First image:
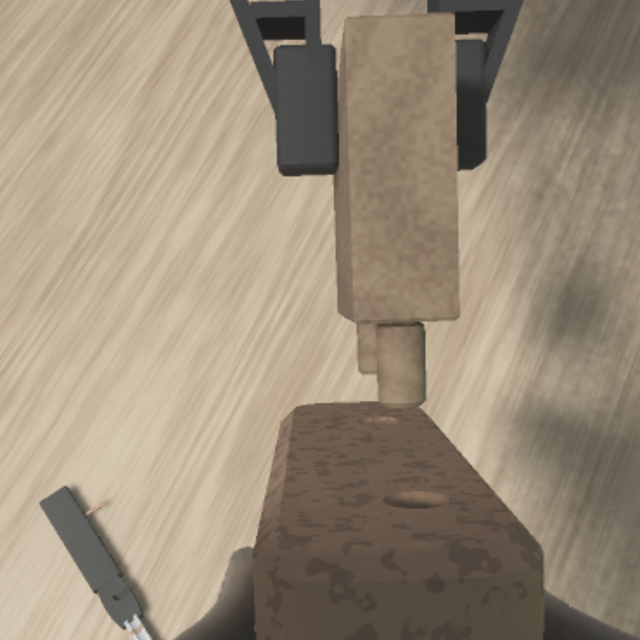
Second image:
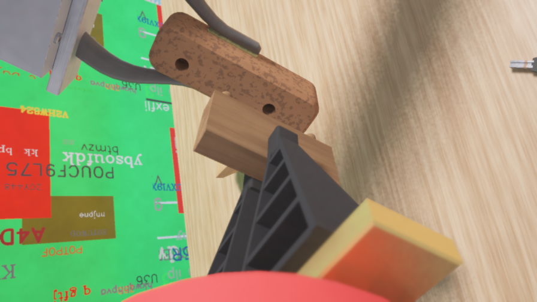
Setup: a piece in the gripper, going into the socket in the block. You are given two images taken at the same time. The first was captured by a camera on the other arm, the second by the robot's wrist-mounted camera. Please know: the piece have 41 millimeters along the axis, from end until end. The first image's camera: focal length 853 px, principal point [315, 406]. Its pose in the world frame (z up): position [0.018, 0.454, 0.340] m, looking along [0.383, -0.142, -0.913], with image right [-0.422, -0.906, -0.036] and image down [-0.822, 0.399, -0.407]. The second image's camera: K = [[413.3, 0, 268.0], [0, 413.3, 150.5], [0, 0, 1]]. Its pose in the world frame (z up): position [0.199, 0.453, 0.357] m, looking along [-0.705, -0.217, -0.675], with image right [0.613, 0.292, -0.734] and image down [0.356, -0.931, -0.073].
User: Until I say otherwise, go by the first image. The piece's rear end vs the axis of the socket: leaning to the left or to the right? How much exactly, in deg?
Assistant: 0°

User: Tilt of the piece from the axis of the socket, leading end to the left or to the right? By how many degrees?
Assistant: 0°

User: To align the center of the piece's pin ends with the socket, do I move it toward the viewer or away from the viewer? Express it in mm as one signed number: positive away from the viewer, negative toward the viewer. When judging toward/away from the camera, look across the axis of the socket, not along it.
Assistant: -22.9

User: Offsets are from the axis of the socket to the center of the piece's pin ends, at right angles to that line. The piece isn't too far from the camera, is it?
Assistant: Yes, it is.

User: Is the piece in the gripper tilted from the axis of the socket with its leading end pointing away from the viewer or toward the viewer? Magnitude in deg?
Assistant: 1° toward

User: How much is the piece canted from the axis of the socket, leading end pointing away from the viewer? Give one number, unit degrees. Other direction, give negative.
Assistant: -1
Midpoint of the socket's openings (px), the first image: [393, 451]
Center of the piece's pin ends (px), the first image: [386, 386]
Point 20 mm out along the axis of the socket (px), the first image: [389, 276]
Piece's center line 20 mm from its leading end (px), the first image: [382, 242]
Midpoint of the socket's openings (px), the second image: [226, 87]
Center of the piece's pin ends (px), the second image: [269, 117]
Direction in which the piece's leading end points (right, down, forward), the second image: [0.00, -0.56, 0.83]
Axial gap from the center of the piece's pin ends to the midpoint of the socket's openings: 4.7 mm
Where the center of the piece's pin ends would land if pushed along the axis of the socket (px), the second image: [269, 112]
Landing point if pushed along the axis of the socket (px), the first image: [386, 419]
